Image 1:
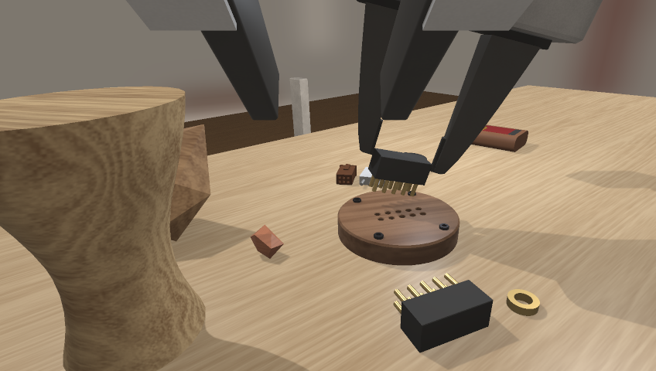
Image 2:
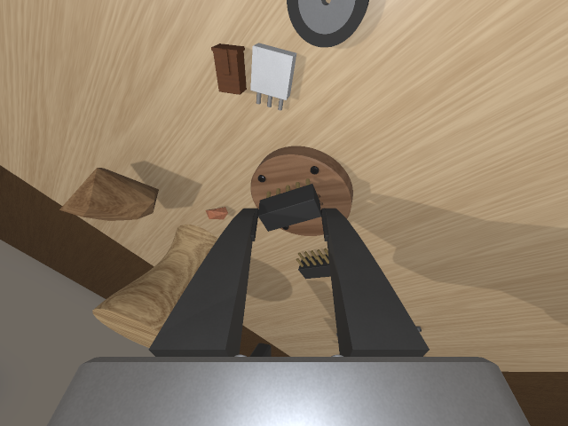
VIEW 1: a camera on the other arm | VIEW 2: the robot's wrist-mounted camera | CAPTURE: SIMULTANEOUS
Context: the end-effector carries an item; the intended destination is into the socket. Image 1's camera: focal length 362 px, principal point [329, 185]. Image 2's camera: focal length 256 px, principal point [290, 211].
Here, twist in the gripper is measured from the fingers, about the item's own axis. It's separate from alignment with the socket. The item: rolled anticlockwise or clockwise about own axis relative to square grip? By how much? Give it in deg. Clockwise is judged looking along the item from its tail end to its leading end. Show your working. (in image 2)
Across its leading end, its midline runs from [269, 196] to [311, 183]
Square in the fingers, that would run from [267, 190] to [312, 190]
So it's rolled about 22° anticlockwise
=> anticlockwise, 22°
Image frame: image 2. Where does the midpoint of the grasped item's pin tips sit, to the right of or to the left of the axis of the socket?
left
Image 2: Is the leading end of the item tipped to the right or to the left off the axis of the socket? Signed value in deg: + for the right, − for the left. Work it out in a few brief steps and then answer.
Leading end at [289, 190]
20 mm back along its center line: [289, 207]
If it were straight, that would be at [282, 207]
The difference has a component of 7.1 px to the right
At about 1.39 px/mm, that's 7.1 / 1.39 = 5.1 mm
Its tail end leans asin(5.1 / 20) = 15° that way, so its leading end points to the left
=> -15
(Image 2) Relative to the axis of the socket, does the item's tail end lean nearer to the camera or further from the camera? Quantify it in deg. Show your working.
Leading end at [289, 190]
20 mm back along its center line: [289, 207]
If it were straight, that would be at [282, 207]
The difference has a component of 1.9 px nearer to the camera
At about 0.98 px/mm, that's 1.9 / 0.98 = 1.9 mm
Its tail end leans asin(1.9 / 20) = 5° that way, so its leading end points further from the camera
=> nearer, 5°
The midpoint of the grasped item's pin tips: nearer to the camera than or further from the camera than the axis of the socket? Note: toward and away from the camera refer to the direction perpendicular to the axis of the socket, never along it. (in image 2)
nearer
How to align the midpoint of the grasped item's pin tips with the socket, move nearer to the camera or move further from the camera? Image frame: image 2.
further
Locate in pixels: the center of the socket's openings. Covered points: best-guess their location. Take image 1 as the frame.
[400, 213]
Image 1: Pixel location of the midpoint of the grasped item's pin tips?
[391, 190]
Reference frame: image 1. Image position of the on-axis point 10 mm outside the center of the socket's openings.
[400, 201]
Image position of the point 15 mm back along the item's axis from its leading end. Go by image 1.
[397, 173]
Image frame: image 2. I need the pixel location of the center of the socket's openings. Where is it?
[300, 202]
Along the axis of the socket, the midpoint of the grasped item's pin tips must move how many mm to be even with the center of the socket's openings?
9.8 mm
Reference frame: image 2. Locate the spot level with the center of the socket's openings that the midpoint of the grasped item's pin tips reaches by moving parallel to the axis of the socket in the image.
[293, 183]
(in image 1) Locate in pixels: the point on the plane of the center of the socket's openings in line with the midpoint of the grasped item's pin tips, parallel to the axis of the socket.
[390, 202]
